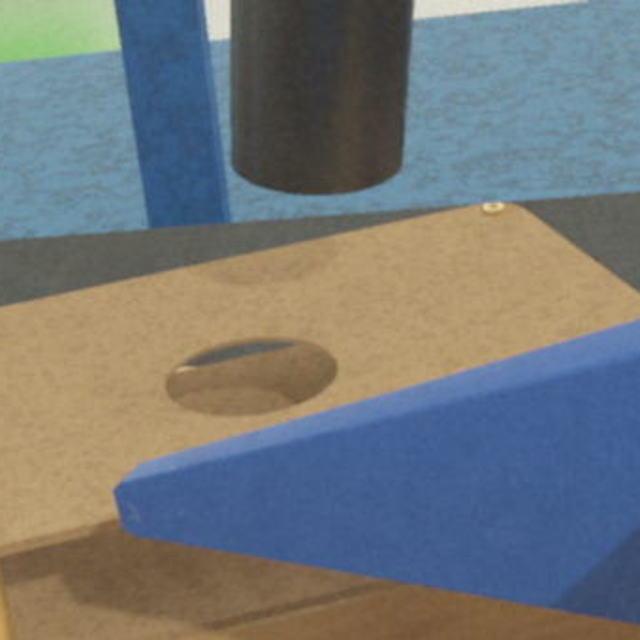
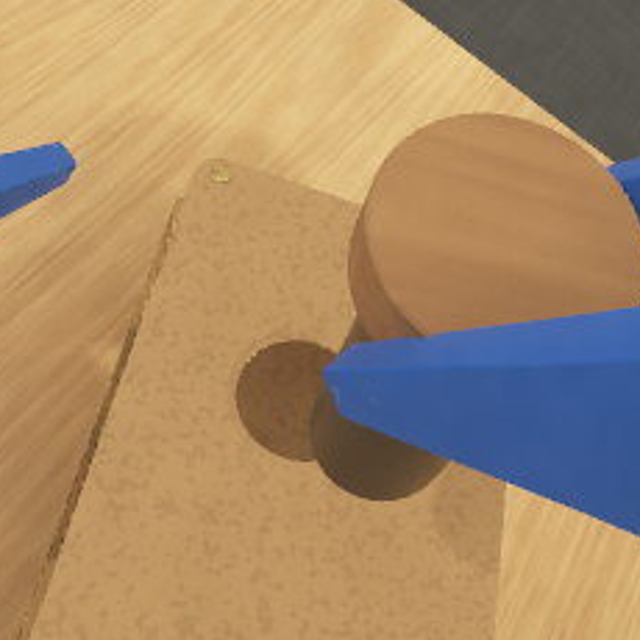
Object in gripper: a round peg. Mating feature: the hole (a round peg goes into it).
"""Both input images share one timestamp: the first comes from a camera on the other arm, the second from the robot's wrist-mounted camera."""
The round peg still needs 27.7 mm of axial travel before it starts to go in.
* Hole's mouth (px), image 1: (250, 370)
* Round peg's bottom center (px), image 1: (316, 159)
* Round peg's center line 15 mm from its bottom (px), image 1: (319, 61)
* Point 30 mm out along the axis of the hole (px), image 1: (228, 184)
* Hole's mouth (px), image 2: (304, 396)
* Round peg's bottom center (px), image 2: (382, 429)
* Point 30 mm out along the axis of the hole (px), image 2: (350, 333)
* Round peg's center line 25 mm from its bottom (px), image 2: (416, 380)
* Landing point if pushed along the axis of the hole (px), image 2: (335, 480)
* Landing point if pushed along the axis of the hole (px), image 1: (330, 325)
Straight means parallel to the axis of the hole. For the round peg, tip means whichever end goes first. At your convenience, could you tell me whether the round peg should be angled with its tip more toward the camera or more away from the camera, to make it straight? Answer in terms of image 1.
Toward
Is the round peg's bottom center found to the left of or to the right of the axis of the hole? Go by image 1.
Right
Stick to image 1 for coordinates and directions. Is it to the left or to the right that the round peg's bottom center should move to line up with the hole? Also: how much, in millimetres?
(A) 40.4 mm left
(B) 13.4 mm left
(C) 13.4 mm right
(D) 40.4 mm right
B
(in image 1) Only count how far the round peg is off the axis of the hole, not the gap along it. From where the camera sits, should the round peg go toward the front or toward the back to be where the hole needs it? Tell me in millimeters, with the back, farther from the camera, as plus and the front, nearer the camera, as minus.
-13.3 mm
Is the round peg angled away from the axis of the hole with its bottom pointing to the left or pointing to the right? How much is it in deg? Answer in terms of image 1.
6 degrees left
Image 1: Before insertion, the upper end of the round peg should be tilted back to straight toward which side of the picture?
Left
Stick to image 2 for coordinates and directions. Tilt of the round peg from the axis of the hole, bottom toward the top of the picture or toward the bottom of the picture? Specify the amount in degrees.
5 degrees up
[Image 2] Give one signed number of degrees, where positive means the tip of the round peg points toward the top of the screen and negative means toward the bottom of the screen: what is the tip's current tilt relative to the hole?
5
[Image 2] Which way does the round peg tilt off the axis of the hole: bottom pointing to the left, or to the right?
Right
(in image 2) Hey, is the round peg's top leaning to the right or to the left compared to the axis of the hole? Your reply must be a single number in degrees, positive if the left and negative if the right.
7
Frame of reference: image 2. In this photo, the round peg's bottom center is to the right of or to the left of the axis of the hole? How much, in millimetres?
9.3 mm right
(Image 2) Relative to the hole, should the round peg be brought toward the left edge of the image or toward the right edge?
It should be brought toward the left edge.
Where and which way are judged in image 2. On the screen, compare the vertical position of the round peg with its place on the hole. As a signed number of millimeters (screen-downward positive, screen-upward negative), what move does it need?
-16.5 mm
